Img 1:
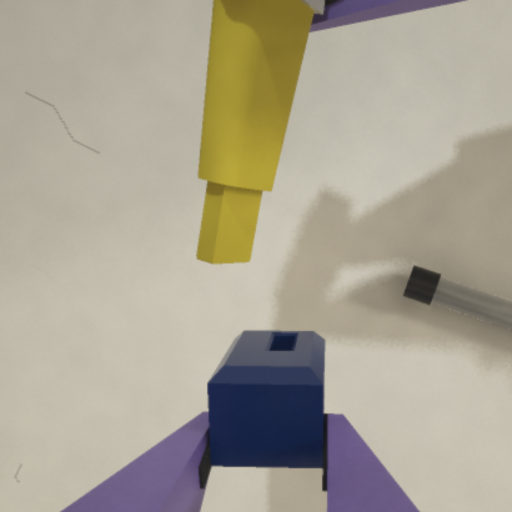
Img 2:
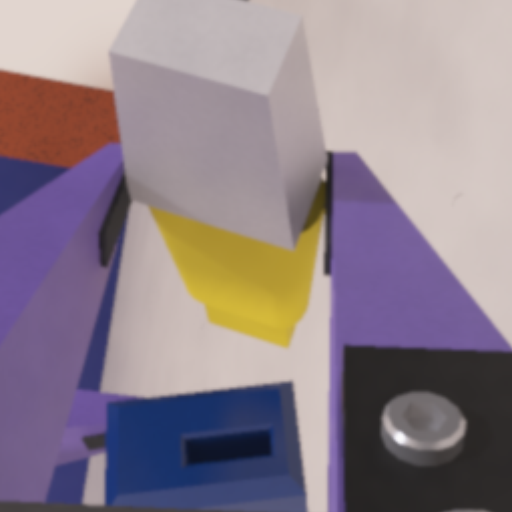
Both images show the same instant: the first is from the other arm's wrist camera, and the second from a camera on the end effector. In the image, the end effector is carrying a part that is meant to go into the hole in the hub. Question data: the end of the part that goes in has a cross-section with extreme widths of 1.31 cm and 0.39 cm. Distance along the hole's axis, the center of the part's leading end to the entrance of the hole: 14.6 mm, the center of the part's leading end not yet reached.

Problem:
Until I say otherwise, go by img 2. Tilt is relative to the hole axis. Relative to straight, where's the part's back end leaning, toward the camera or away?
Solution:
It's leaning toward the camera.

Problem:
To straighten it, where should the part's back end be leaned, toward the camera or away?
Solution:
It should be leaned away from the camera.

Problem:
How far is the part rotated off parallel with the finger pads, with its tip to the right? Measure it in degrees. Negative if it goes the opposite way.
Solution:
1.0

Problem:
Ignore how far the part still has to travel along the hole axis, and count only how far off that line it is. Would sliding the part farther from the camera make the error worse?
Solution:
Yes

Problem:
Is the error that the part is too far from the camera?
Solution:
Yes

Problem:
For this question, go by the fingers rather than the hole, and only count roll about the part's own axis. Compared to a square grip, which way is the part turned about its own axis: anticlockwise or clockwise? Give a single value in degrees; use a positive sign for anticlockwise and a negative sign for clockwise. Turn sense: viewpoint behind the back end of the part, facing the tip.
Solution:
-16.7

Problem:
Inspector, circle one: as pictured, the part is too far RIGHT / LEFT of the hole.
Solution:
Right

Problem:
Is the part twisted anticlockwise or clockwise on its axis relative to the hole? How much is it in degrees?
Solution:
clockwise, 25.6°

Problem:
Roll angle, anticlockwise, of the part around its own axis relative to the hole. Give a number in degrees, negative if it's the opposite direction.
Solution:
-25.6
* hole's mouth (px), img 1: (282, 341)
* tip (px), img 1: (223, 260)
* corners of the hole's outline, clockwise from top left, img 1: (274, 333), (295, 333), (291, 350), (268, 350)
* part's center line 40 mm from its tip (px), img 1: (260, 37)
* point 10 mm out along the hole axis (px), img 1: (282, 289)
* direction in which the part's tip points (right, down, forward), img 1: [-0.21, 0.93, 0.31]
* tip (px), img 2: (252, 325)
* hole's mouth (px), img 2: (228, 445)
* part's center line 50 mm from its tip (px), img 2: (227, 167)
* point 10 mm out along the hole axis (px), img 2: (222, 414)
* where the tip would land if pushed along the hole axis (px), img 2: (258, 372)
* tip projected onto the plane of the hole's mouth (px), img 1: (226, 333)

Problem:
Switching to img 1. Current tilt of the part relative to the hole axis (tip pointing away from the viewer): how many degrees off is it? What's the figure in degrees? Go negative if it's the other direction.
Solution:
2.1

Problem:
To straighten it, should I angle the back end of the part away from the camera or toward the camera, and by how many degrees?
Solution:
Away from the camera, 2.1 degrees

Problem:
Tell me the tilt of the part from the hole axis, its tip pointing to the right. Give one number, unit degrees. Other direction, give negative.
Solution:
-11.3

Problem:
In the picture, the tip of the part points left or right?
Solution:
left
